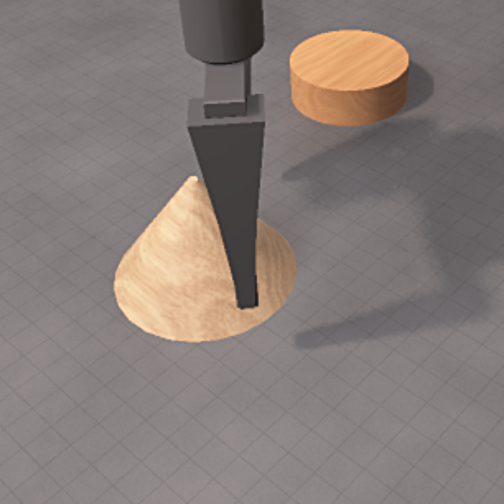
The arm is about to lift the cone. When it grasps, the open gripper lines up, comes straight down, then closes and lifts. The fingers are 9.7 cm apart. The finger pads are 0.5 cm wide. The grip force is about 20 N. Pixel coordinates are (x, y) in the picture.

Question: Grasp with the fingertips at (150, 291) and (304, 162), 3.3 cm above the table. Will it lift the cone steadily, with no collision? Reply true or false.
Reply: false
